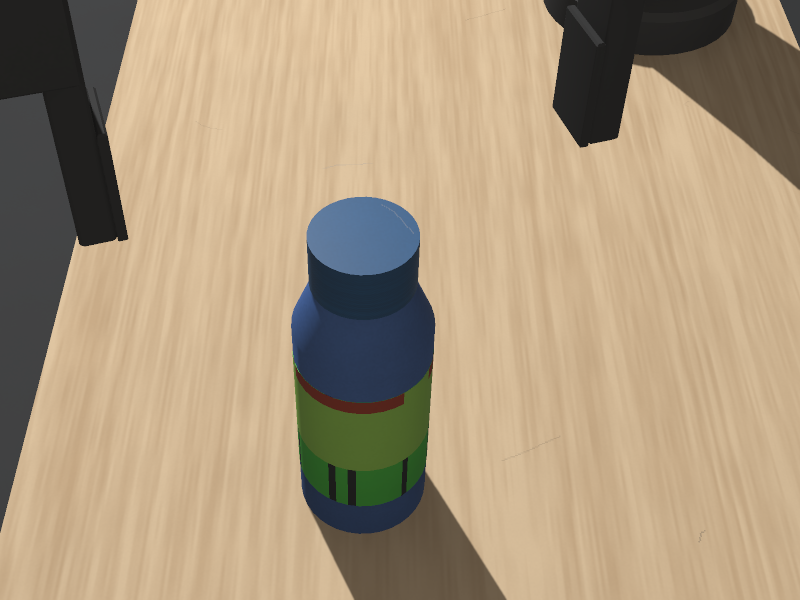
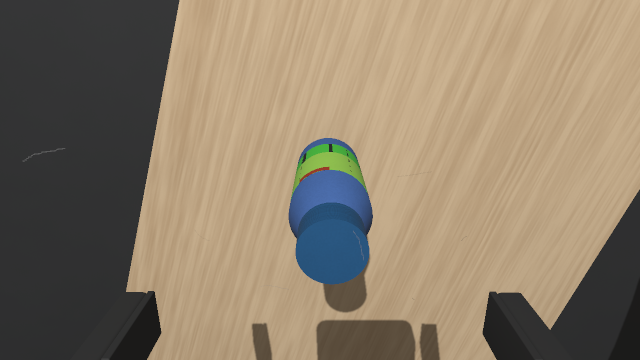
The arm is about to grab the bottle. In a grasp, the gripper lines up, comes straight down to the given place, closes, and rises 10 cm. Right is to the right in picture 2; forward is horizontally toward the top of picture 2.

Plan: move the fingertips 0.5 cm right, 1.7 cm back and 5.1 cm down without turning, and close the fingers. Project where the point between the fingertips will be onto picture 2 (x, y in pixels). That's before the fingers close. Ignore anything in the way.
[332, 271]

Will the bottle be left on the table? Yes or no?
Yes

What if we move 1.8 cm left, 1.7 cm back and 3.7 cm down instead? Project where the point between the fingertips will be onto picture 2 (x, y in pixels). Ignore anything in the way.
[279, 287]
